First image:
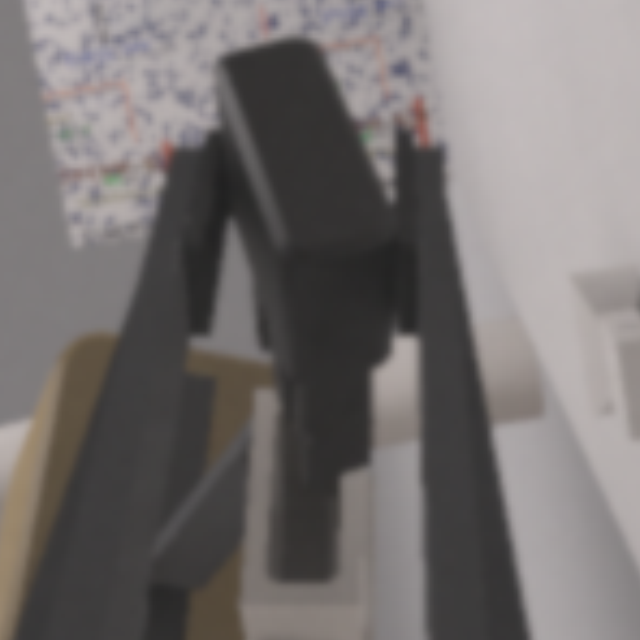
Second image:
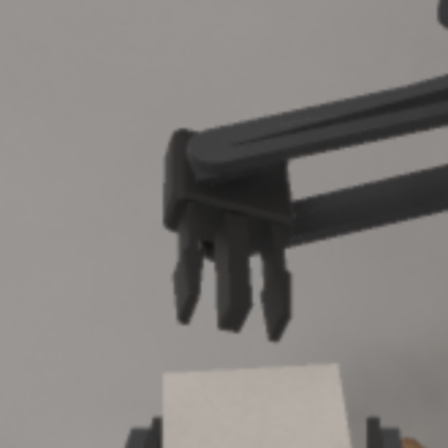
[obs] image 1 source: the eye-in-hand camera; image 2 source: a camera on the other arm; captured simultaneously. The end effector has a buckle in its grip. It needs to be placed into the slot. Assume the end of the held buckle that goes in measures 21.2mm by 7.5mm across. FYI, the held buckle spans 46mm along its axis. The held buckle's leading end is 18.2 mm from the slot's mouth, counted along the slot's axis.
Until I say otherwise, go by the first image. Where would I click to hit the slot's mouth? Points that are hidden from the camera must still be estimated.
(305, 491)

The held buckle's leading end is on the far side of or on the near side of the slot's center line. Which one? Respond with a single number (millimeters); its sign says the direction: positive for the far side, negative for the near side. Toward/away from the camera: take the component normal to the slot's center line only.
+1.7

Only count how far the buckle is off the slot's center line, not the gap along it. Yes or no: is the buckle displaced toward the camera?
No

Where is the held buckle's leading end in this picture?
(312, 400)

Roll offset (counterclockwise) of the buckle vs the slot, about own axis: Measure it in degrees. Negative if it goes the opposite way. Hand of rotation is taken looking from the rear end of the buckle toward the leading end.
+20

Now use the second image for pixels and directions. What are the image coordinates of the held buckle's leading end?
(235, 319)

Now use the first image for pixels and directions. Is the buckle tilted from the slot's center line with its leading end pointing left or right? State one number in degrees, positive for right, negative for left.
-1

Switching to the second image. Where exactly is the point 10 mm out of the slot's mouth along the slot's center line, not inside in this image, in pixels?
(248, 348)

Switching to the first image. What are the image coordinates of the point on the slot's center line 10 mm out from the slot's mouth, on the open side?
(302, 450)

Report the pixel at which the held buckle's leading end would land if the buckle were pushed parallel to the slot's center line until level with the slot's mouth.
(317, 476)

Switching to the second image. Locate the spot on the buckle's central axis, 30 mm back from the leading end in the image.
(229, 209)

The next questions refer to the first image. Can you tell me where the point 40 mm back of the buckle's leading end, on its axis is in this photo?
(302, 179)

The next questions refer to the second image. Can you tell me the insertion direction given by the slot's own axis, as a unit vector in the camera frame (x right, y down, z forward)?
[0.10, 0.77, -0.63]

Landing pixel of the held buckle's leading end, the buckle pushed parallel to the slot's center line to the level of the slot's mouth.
(240, 401)

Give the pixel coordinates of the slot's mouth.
(252, 395)

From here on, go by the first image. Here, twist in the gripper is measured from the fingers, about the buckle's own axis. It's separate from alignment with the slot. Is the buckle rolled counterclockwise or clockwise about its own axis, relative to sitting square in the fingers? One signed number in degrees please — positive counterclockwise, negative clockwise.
+20
